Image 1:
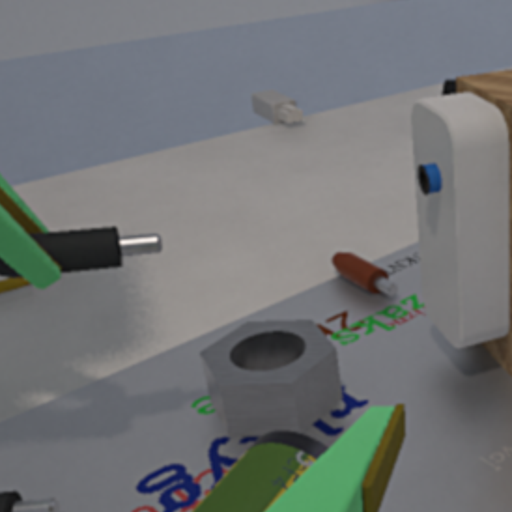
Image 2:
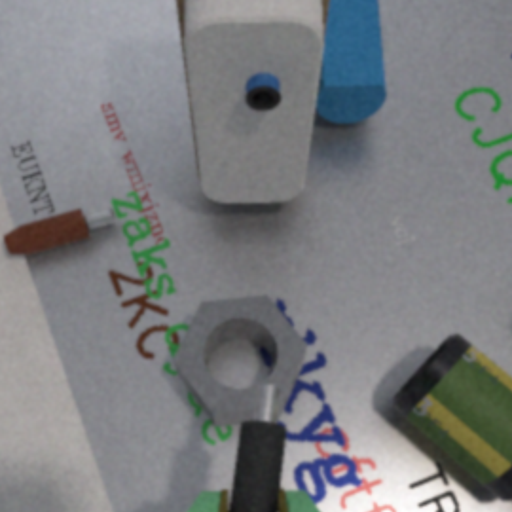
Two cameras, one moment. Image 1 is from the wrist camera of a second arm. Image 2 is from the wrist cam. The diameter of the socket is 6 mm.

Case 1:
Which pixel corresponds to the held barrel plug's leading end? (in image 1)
[161, 242]
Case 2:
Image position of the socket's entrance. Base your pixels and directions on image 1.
[423, 179]
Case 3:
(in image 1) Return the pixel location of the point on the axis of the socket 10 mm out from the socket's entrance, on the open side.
[393, 185]
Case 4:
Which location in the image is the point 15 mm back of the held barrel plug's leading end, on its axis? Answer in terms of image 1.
[102, 248]
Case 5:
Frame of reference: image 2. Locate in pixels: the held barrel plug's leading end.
[269, 384]
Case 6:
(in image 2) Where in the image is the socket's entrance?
[263, 98]
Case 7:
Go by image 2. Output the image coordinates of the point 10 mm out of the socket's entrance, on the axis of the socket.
[263, 130]
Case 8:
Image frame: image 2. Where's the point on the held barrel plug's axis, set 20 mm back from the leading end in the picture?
[259, 463]
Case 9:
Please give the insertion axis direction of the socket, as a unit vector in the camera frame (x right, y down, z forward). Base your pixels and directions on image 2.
[-0.01, -0.97, 0.24]
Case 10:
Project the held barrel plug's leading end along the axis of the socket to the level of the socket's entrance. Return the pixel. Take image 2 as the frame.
[262, 110]
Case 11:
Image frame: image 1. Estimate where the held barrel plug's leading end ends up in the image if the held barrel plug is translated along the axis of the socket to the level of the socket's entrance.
[424, 193]
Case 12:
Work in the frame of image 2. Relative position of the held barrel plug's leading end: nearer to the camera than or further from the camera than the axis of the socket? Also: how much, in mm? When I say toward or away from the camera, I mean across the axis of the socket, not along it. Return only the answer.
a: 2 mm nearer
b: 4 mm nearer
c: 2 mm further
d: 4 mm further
d
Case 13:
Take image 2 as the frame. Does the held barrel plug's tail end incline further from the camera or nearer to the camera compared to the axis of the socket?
nearer
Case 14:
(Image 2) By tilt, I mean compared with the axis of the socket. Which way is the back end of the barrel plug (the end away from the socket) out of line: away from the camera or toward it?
Toward it
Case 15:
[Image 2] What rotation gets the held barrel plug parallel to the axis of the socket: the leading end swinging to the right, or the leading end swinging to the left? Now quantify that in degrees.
8° left
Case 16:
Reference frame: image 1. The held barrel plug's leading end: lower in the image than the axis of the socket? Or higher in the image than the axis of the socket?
lower
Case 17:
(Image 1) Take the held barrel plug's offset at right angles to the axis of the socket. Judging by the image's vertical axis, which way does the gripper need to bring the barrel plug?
Up
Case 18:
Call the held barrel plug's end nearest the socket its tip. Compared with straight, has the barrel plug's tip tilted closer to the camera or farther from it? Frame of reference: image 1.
Closer to the camera.
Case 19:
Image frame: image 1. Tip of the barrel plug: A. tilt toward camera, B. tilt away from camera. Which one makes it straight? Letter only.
B
